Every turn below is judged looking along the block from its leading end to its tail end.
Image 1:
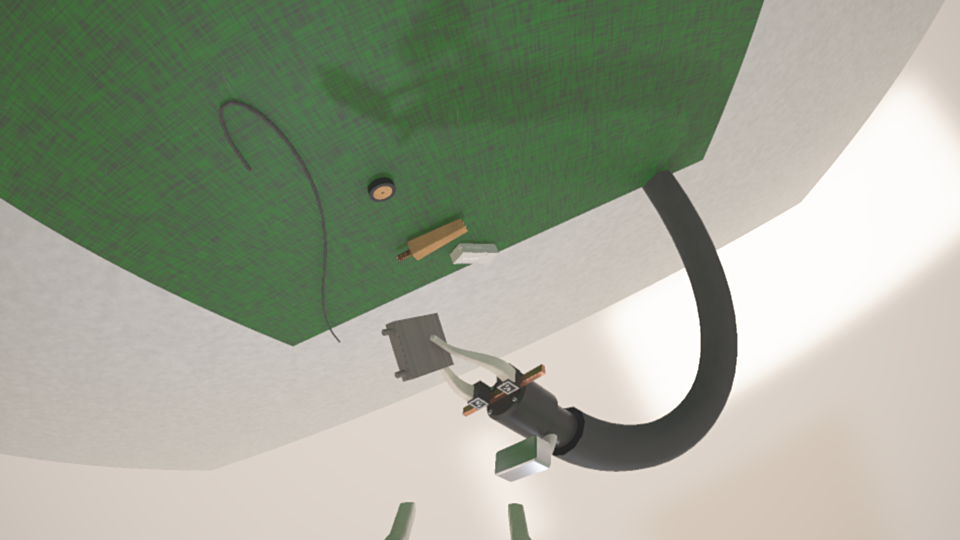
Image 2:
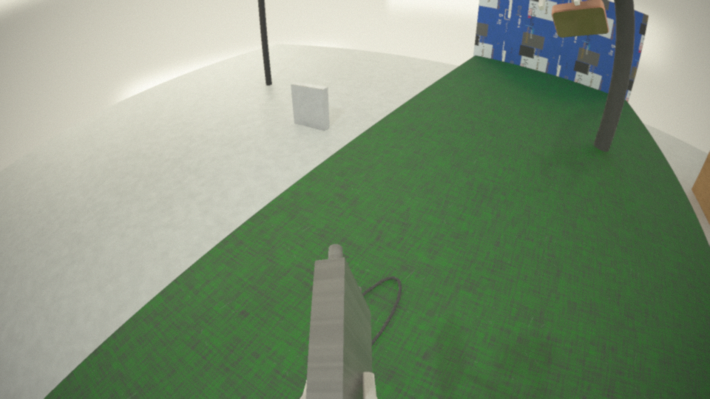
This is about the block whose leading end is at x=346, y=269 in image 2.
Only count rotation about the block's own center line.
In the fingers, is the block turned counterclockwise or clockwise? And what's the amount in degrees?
13° clockwise

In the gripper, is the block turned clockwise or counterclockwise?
clockwise
